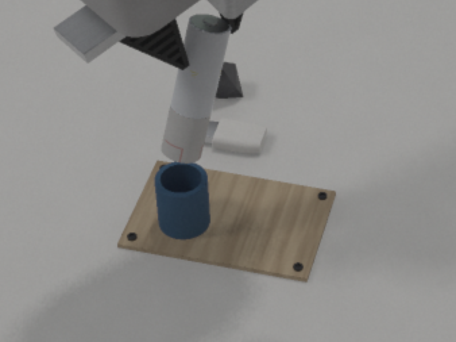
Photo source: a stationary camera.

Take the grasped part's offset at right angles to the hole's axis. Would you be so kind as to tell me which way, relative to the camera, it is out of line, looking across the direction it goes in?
Toward the camera
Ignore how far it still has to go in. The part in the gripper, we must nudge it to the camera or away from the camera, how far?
Away from the camera, 6.4 mm.
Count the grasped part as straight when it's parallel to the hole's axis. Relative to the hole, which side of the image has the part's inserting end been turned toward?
Left
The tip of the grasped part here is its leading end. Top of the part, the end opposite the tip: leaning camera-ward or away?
Away
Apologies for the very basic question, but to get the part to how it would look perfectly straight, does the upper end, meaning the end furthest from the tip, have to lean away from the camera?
No
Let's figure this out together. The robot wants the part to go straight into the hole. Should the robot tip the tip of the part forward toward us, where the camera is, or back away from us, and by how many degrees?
Back away from us, 11 degrees.
